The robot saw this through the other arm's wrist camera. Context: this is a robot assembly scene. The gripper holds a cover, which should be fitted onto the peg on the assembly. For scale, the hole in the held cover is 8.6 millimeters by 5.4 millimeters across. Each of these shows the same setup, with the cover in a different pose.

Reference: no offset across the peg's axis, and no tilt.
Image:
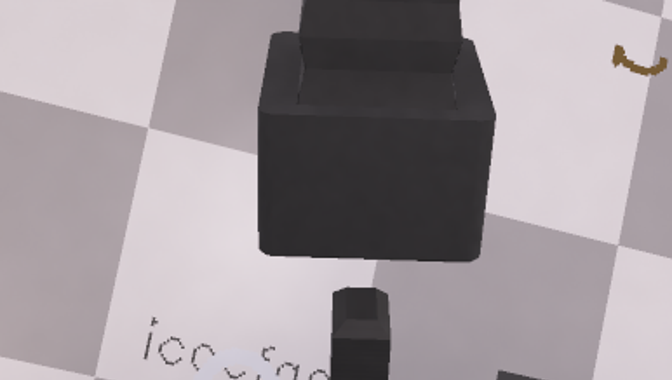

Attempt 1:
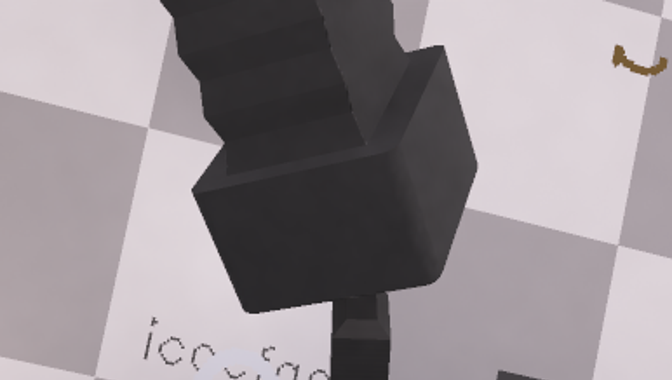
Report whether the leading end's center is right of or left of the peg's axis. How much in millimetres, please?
0 mm
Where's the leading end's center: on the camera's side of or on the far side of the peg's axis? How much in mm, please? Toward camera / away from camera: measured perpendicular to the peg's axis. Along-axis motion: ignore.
0 mm
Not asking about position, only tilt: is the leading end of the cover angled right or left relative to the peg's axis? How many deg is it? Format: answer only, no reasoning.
right, 20.8°
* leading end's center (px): (365, 237)

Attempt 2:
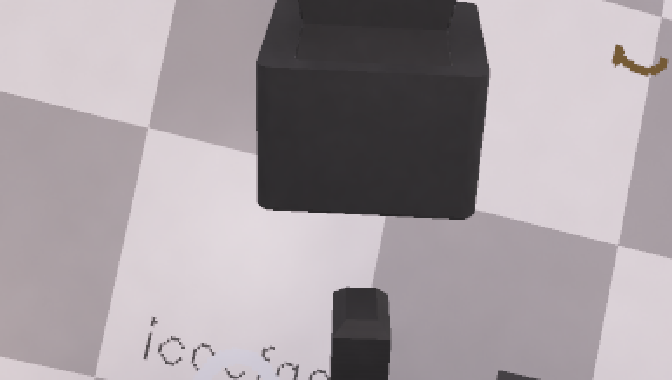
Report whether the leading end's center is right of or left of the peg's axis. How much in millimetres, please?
0 mm
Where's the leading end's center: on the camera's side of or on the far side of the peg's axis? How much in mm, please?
far side, 3 mm
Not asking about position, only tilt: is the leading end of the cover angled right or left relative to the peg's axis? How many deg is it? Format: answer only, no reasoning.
0.0°
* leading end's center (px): (367, 166)

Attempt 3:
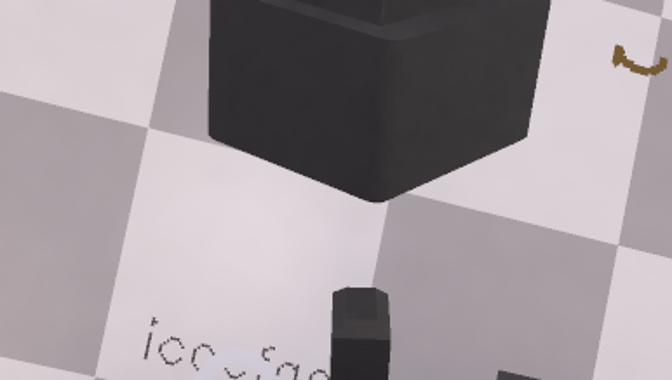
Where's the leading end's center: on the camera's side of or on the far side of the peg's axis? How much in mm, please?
camera's side, 3 mm
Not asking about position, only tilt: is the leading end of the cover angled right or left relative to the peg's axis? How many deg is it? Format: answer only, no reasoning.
left, 2.4°
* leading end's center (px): (370, 137)

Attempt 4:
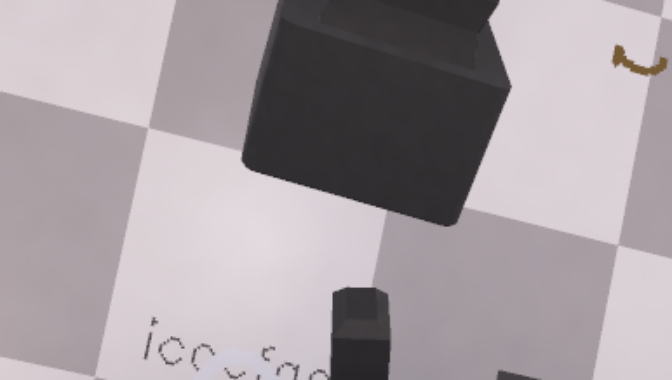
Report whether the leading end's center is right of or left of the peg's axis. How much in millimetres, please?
left, 2 mm
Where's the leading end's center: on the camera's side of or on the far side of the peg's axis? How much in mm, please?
far side, 1 mm
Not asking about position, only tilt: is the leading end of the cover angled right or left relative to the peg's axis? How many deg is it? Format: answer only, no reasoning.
left, 15.1°
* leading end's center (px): (349, 149)

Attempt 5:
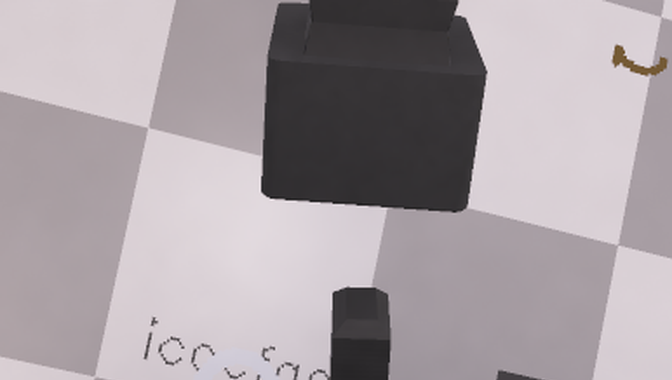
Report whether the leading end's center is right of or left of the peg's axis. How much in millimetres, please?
left, 1 mm
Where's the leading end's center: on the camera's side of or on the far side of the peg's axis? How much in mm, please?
far side, 8 mm
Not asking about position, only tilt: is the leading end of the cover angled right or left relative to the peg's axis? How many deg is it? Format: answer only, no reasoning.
left, 2.4°
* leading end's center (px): (362, 164)

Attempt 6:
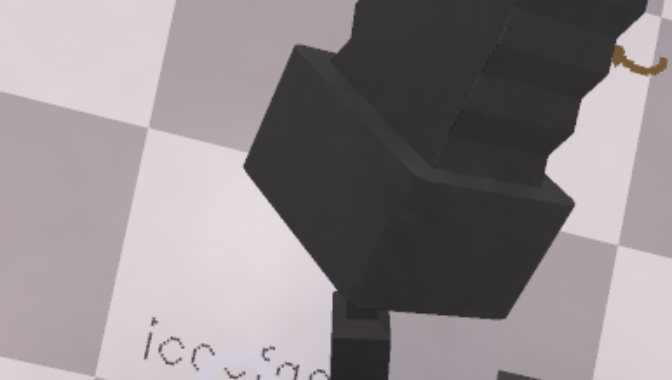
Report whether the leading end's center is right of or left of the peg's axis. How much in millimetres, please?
right, 1 mm
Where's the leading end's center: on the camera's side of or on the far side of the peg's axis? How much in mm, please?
camera's side, 2 mm
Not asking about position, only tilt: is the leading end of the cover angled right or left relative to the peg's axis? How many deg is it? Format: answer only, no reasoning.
left, 22.3°
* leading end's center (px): (372, 242)

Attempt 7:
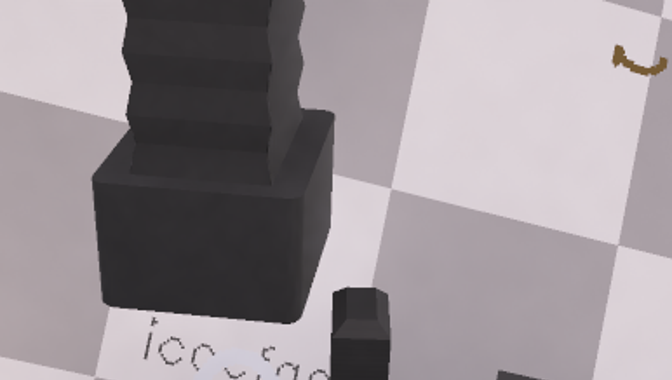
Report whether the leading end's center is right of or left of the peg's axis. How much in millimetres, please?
left, 12 mm
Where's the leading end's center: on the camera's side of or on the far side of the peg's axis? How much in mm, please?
far side, 5 mm
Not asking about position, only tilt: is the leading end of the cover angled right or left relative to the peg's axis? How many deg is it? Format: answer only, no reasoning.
0.0°
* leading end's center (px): (223, 263)
